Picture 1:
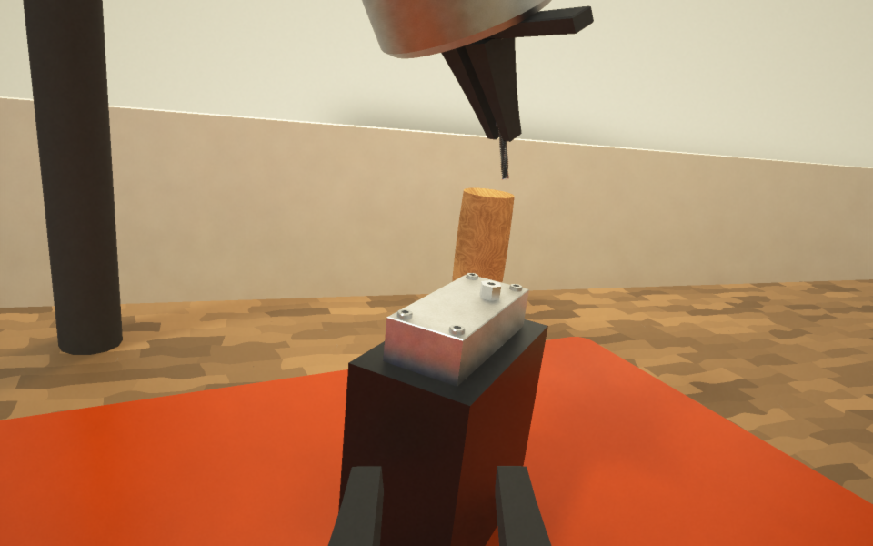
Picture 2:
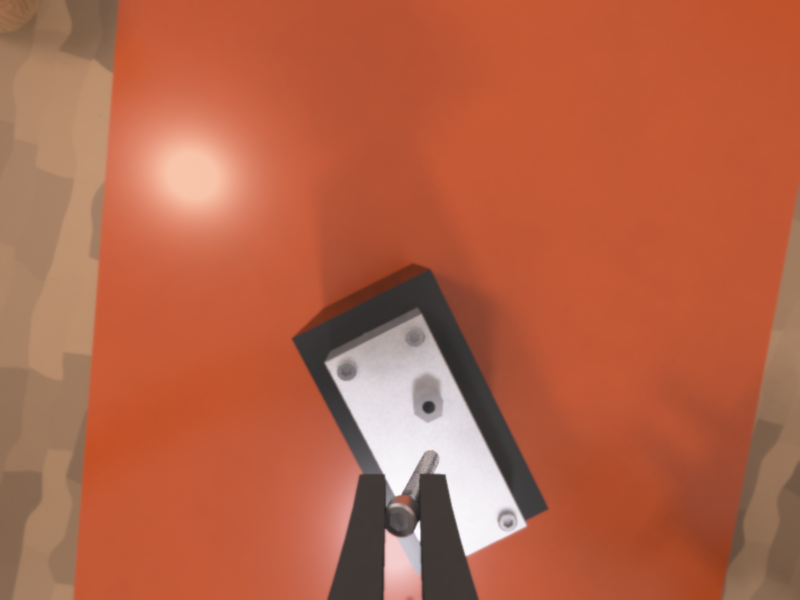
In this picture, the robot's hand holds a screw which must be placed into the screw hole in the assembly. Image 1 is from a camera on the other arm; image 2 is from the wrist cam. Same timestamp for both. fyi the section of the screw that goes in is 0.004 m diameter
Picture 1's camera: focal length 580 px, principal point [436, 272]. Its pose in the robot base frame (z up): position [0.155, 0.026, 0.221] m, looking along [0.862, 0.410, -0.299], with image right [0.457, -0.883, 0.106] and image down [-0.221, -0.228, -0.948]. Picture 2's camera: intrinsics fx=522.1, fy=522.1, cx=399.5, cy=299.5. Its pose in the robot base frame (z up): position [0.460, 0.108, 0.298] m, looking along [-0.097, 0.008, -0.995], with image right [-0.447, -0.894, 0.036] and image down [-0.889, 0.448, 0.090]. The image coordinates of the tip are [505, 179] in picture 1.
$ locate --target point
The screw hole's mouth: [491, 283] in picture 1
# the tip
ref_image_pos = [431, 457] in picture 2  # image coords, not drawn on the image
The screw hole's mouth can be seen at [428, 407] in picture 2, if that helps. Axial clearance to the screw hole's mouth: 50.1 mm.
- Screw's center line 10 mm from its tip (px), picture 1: [504, 157]
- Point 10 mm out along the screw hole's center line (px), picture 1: [494, 264]
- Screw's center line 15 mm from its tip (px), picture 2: [416, 487]
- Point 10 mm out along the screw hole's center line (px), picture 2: [431, 417]
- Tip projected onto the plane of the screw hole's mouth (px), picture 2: [416, 396]
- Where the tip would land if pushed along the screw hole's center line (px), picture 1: [491, 280]
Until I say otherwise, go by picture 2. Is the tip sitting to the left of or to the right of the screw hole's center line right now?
Left
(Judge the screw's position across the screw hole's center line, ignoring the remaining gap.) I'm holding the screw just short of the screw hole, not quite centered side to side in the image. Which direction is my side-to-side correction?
Rightward.
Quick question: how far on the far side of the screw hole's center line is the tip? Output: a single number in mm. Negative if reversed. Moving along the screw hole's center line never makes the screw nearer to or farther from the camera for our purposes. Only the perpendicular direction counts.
-4.5
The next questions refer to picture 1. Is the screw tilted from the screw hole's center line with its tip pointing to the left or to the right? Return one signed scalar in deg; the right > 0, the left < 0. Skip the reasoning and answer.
12
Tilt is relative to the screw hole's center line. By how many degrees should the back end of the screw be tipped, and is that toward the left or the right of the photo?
12°, toward the right.
